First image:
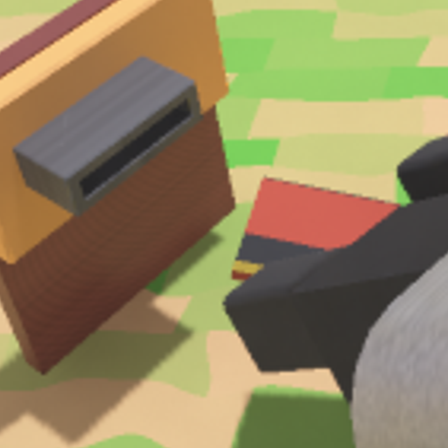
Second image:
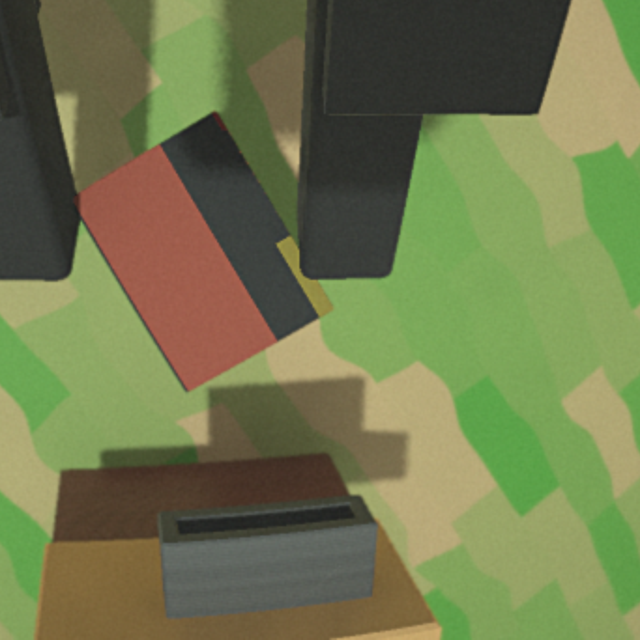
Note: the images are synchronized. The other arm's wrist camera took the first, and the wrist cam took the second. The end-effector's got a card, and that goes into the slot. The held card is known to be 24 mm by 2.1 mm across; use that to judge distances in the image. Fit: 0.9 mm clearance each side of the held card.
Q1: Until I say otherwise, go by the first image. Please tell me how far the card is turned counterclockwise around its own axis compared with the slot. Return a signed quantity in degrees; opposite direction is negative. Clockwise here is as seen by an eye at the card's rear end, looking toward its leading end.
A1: -9

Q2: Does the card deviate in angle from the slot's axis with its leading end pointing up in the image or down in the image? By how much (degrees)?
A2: down, 17 deg

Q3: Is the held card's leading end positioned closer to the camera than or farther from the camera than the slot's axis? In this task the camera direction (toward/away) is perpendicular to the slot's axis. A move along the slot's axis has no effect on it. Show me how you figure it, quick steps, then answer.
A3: The first image: leading end at [247, 225], slot at [138, 147]
The second image: leading end at [259, 351], slot at [266, 519]
Let g be the gap along the axis, d the offset away from the first image's camera, and s the offset downward in the first image
s ≈ 2.8 mm
In the first image it looks 21.8 mm out along the axis: 0.77 g + 0.64 d - 0.01 s = 21.8
In the second image it looks -0.9 mm across the axis (right is positive): -0.69 d + 0.73 s = -0.9
Solving: g = 24.8 mm, d = 4.3 mm
Answer: farther

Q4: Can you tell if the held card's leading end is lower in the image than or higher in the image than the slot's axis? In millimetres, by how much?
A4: lower, 2.8 mm

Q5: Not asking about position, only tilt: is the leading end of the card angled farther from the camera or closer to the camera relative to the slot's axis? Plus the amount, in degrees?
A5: closer, 27 deg

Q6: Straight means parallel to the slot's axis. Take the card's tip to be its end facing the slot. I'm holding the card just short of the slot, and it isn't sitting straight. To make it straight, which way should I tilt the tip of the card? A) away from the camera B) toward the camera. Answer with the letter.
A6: A
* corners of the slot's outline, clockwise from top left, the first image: [80, 181], [188, 99], [192, 116], [86, 198]
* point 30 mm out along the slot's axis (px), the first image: [266, 216]
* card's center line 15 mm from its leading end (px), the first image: [335, 243]
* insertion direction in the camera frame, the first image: [-0.77, -0.37, 0.51]
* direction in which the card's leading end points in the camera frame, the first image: [-0.98, -0.20, 0.05]
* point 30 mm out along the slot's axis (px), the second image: [266, 328]
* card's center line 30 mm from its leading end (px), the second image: [149, 167]
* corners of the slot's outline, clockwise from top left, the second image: [176, 518], [349, 503], [356, 516], [178, 533]
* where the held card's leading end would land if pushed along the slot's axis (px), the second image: [260, 501]
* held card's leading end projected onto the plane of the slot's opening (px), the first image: [144, 169]

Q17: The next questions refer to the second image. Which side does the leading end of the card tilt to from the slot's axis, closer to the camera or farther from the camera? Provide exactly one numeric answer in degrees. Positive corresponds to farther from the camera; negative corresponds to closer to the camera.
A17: -8

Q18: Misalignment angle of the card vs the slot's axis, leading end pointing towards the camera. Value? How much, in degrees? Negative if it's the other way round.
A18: 8
